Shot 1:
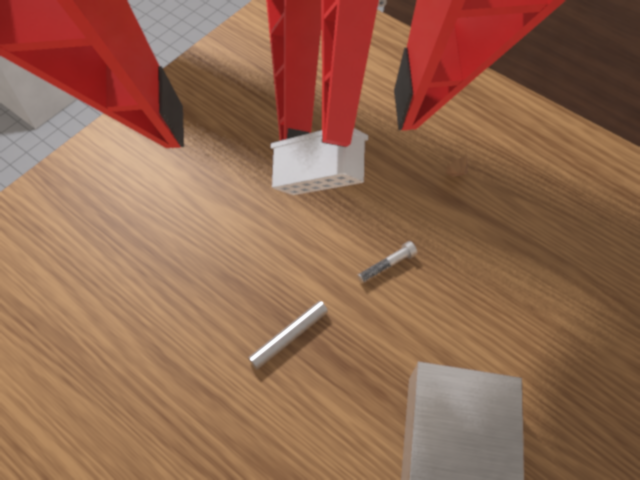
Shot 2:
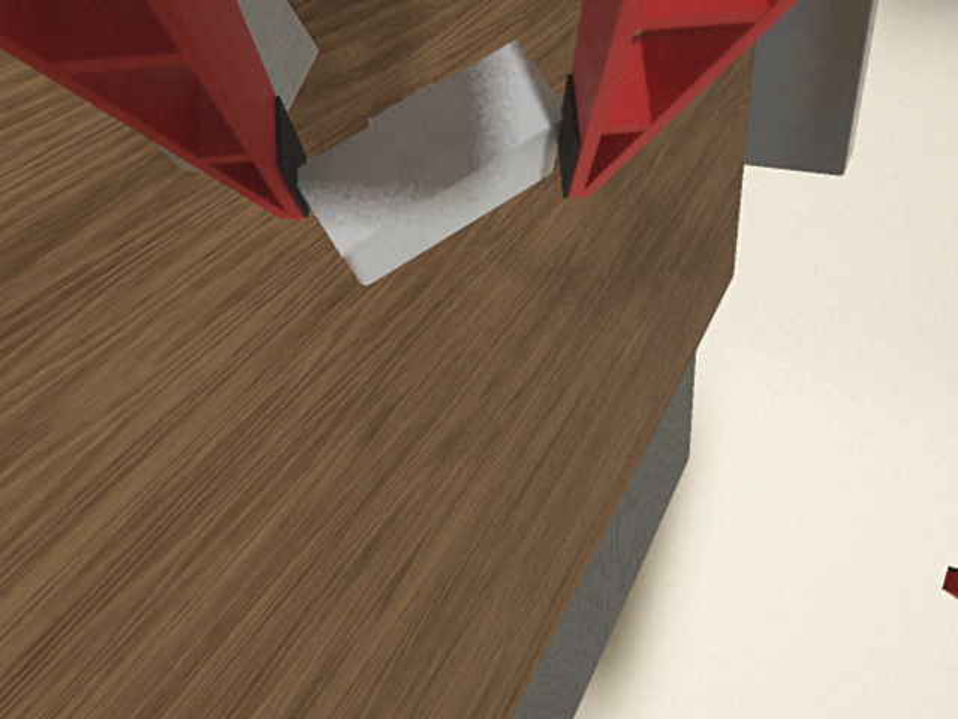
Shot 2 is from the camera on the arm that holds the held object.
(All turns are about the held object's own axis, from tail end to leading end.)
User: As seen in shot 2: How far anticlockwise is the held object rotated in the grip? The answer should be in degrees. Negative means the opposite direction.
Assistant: 28

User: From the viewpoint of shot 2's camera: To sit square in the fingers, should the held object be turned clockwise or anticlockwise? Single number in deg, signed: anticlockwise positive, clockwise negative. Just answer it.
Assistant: -28

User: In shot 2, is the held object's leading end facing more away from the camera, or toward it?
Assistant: away
